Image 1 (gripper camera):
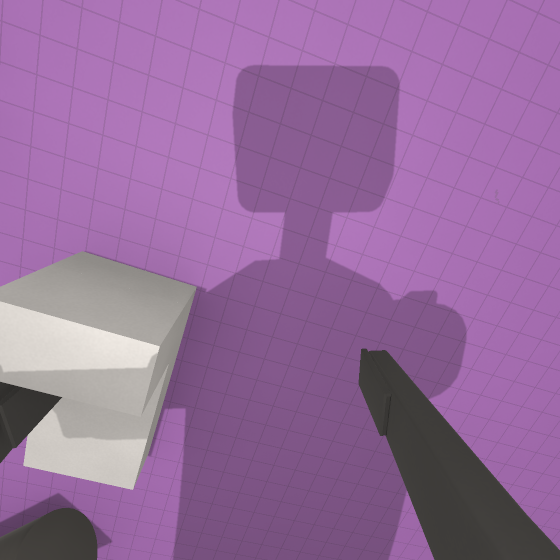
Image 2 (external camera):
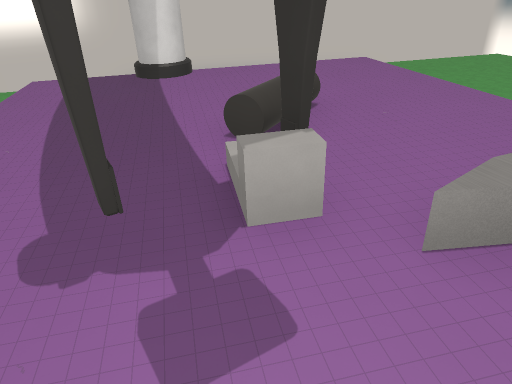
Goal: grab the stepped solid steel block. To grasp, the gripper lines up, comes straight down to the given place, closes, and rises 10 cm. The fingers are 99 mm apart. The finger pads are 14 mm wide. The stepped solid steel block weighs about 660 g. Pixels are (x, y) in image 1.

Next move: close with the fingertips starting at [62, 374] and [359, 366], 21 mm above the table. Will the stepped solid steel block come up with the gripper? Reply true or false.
false
